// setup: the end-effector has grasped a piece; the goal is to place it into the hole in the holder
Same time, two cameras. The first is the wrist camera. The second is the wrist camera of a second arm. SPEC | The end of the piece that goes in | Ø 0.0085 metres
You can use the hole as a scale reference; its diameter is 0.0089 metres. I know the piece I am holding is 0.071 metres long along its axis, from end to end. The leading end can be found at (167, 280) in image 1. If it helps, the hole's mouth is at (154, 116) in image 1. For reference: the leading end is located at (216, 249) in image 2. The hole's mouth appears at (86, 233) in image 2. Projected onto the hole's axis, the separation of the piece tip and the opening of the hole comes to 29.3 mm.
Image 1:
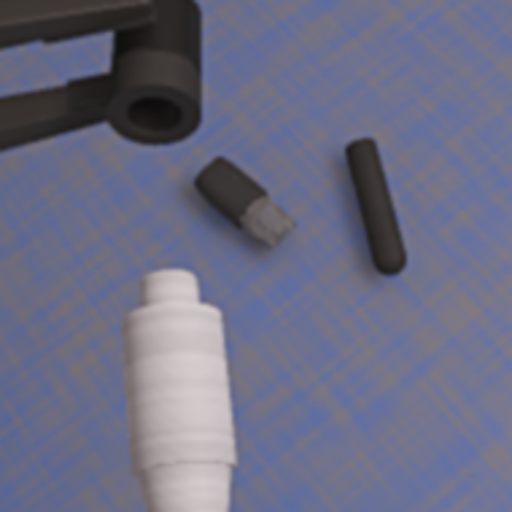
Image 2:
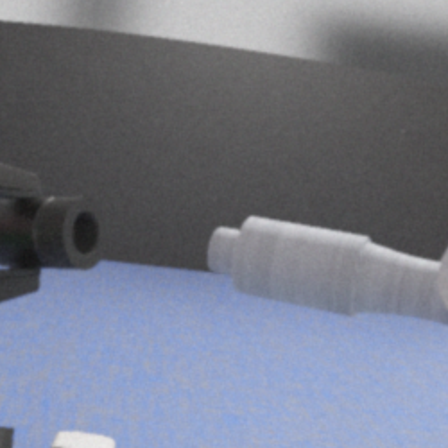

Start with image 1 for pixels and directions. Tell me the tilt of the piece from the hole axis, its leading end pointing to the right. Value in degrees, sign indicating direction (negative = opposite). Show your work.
Leading end at (167, 280)
30 mm back along its center line: (185, 481)
If it were straight, that would be at (163, 473)
The difference has a component of 22.3 px to the right
At about 7.41 px/mm, that's 22.3 / 7.41 = 3.0 mm
Its back end leans asin(3.0 / 30) = 6° that way, so its leading end points to the left
Final answer: -6

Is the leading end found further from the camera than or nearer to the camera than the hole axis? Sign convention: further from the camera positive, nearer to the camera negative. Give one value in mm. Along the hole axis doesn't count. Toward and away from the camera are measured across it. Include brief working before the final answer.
Image 1: leading end at (167, 280), hole at (154, 116)
Image 2: leading end at (216, 249), hole at (86, 233)
Let g be the gap along the axis, d the offset away from image 1's camera, and s the offset to the right in image 1
s ≈ 2.9 mm
In image 1 it looks 24.1 mm out along the axis: 0.77 g + 0.64 d - 0.01 s = 24.1
In image 2 it looks 3.1 mm across the axis (down is positive): 0.98 d + 0.21 s = 3.1
Solving: g = 29.2 mm, d = 2.5 mm
Final answer: +2.5

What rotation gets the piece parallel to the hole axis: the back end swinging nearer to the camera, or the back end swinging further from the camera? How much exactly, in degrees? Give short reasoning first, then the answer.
If it were straight, the piece would be seen about 59° from end-on
It's seen about 68° from end-on
Its back end leans 68 - 59 = 9° further from the camera, so its leading end points nearer to the camera
Final answer: 9 deg nearer
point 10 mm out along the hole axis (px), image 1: (152, 165)
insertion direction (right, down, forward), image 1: [0.00, -0.80, 0.60]
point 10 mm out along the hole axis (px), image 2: (125, 233)
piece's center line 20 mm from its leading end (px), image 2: (316, 268)
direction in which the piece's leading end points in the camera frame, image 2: [-0.88, -0.17, 0.44]
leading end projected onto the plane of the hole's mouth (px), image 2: (92, 247)
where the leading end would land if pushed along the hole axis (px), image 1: (171, 127)

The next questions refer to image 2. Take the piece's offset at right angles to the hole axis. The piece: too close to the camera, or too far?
Too far

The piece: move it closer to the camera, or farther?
Closer
